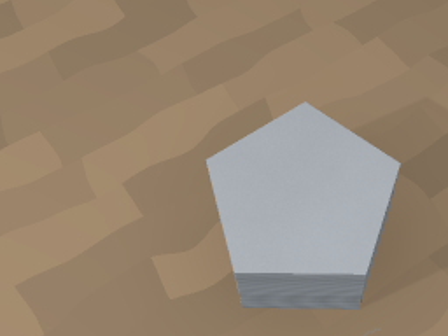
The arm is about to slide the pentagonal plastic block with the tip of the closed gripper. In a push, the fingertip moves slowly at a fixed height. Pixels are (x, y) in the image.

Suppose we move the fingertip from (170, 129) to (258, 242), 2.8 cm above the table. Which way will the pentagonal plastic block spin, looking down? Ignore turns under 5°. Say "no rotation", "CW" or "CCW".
CCW

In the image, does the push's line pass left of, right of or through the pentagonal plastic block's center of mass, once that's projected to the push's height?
Left of it

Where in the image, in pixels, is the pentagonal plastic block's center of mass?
(302, 213)
